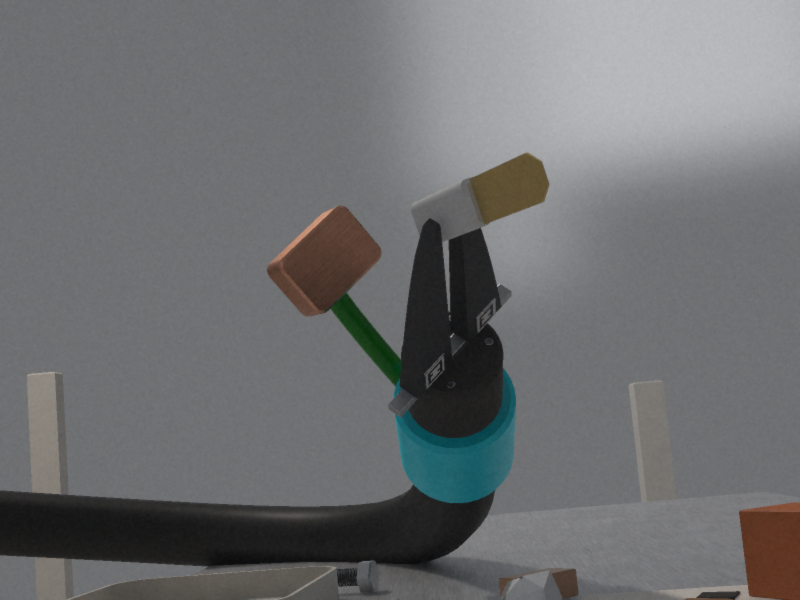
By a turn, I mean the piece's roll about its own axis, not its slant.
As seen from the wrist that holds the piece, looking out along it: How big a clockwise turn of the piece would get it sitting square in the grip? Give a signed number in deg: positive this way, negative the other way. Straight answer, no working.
+25
